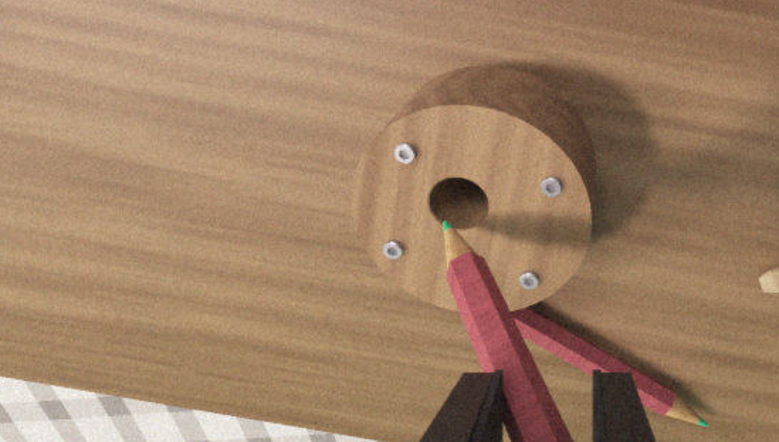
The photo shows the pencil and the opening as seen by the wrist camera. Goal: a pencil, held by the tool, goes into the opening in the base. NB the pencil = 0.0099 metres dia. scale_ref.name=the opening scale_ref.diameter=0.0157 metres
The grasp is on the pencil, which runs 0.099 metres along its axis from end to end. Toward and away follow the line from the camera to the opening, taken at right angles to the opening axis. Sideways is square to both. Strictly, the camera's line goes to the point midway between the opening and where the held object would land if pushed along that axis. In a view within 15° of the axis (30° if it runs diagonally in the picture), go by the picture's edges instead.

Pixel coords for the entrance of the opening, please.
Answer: (459, 204)

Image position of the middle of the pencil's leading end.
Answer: (445, 222)

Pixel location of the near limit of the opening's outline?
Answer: (470, 181)

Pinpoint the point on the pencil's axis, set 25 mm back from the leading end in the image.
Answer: (473, 287)

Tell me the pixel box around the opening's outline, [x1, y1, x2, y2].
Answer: [429, 178, 488, 230]

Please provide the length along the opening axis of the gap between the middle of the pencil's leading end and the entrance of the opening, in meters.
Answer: 0.001 m

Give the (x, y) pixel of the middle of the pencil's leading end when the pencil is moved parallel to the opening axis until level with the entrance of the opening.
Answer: (446, 219)

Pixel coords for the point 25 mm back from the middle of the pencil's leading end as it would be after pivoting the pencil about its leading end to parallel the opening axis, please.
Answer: (415, 283)

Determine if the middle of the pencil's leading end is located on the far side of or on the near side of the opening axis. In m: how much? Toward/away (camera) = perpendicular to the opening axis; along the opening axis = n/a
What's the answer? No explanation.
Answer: far side, 0.006 m

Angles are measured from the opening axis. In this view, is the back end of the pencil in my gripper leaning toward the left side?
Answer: No

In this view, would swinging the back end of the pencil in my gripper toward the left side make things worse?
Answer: No
